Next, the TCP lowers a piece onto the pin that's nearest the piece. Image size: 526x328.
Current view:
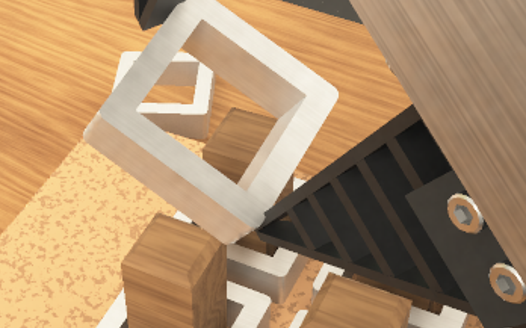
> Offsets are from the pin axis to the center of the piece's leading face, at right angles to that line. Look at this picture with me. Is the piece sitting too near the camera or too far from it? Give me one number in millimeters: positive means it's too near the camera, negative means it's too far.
+4 mm
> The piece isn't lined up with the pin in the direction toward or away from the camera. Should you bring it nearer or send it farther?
Farther
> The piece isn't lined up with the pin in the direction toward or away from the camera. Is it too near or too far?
Too near
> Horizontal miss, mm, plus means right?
6 mm
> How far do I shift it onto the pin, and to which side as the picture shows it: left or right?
6 mm to the left
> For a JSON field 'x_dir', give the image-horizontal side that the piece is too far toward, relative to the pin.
right
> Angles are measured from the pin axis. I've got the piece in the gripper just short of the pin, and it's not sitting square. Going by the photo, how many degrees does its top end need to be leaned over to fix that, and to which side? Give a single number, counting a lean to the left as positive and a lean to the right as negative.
22.0°
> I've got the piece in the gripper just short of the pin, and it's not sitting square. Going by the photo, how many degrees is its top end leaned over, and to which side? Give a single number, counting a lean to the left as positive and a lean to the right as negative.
-22.0°
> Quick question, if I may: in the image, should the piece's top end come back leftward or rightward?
It should come back 22.0° leftward.
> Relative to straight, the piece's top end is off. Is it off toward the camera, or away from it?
toward
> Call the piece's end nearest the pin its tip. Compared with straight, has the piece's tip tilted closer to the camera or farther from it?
Farther from the camera.
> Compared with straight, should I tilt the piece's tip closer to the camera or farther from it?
Closer to the camera.
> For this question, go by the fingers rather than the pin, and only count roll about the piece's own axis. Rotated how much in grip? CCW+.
+28.2°
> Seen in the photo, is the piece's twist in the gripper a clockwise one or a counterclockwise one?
It's a counterclockwise twist.
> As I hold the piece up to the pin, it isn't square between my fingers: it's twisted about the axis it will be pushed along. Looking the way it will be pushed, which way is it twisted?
Counterclockwise
